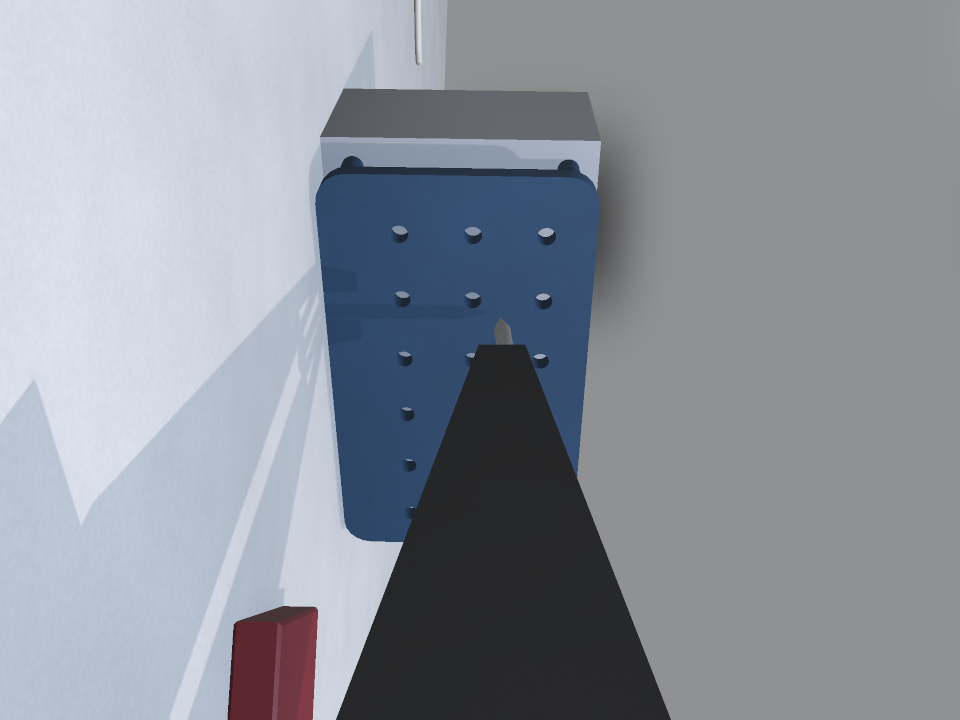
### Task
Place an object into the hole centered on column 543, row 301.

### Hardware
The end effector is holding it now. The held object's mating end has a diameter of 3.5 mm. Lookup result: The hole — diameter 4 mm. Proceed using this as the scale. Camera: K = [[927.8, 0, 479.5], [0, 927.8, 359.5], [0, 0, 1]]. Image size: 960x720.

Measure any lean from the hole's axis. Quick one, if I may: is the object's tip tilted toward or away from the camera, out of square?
Away

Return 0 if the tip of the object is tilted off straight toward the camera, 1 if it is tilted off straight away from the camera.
1

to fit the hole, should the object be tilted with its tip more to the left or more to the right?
right

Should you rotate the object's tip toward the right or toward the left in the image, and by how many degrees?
Toward the right, 4.1°

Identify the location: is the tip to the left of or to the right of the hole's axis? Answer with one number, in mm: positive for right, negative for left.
-9.6

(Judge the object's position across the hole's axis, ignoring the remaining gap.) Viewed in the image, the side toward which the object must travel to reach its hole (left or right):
Right

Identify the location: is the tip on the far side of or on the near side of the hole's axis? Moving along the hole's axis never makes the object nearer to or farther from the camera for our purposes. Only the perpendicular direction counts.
far side

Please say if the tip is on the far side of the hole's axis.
yes
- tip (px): (500,318)
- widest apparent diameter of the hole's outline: 18 px
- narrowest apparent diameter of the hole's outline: 16 px
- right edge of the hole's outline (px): (552,301)
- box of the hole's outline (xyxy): [534, 293, 552, 309]
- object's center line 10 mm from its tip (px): (503,340)
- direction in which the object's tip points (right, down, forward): [-0.05, -0.49, 0.87]
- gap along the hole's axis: 3.1 mm
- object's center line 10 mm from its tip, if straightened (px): (500,342)
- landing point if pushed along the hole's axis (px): (500,312)
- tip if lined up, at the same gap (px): (543,308)
